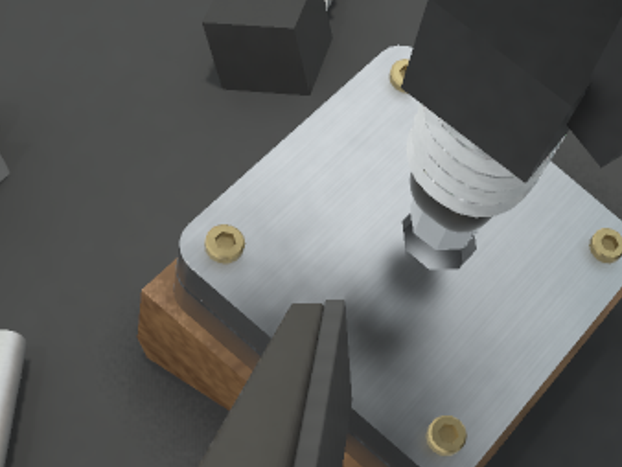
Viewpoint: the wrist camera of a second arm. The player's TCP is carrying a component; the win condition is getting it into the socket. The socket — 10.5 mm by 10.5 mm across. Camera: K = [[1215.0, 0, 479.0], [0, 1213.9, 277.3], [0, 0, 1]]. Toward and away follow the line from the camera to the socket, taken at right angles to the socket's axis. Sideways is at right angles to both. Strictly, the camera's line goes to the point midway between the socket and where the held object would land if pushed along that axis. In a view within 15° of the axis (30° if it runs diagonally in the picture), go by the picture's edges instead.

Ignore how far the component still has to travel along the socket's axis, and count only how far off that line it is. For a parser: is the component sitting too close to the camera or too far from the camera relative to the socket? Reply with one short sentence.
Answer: It is too close to the camera.

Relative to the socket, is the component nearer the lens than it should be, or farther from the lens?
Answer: Nearer

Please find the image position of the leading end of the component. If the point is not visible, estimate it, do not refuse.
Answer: (444,219)

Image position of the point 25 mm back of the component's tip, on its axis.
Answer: (483,137)

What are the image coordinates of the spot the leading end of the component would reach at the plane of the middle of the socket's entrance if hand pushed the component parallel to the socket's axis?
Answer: (428,247)

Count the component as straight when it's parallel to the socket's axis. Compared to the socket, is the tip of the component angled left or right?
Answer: Right.

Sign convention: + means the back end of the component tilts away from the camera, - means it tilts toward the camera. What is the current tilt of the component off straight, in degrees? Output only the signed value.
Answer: -6

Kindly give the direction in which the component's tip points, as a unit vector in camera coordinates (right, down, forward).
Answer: [-0.21, 0.33, 0.92]

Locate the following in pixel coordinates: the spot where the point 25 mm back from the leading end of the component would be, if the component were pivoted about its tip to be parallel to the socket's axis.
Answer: (498,125)

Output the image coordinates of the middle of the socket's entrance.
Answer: (439,235)
